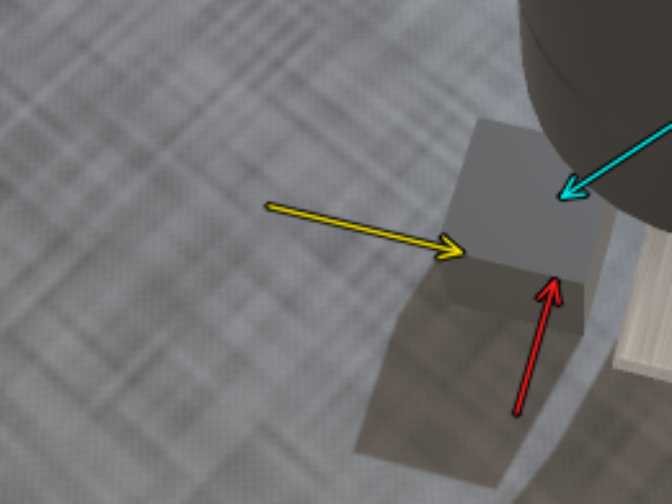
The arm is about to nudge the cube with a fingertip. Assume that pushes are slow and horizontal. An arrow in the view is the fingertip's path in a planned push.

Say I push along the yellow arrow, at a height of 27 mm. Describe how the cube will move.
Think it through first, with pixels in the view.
The push goes from (268, 206) to (460, 252).
In the view, it goes mostly right.
The center of mass is at (532, 229). Projected to the push's height, it's at (530, 207).
The push's line passes below the center of mass.
Pushing right, below the center of mass, turns it counterclockwise.
Answer: It slides, and turns counterclockwise by about 10° (seen from above).
